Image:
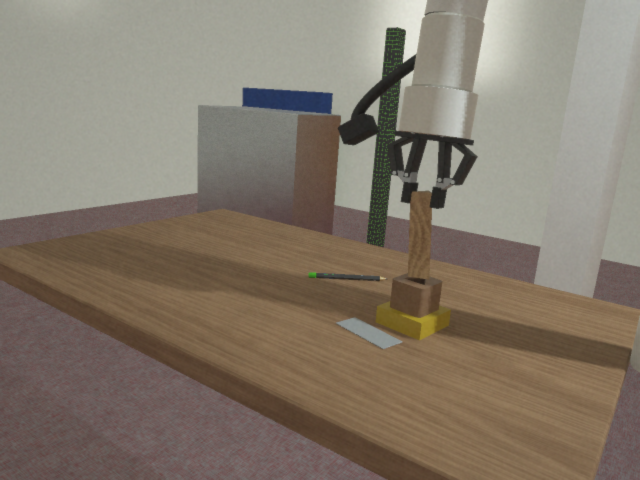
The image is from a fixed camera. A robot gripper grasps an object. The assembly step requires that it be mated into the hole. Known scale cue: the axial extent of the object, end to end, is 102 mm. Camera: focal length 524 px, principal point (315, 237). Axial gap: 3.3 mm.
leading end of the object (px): (420, 276)
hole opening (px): (417, 280)
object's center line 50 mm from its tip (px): (422, 235)
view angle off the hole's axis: 72 degrees
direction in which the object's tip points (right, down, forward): [0.00, 0.98, 0.19]
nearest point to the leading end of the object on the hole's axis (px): (418, 277)
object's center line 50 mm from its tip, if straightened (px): (425, 236)
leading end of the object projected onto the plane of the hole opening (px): (420, 279)
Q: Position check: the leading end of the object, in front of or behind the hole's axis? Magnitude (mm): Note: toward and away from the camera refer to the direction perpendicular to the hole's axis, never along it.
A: Unclear from this view: probably between 4.0 mm in front and 12.0 mm behind. A closer look or another angle would help.
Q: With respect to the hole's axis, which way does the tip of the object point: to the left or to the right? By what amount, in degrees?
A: right, 5 degrees
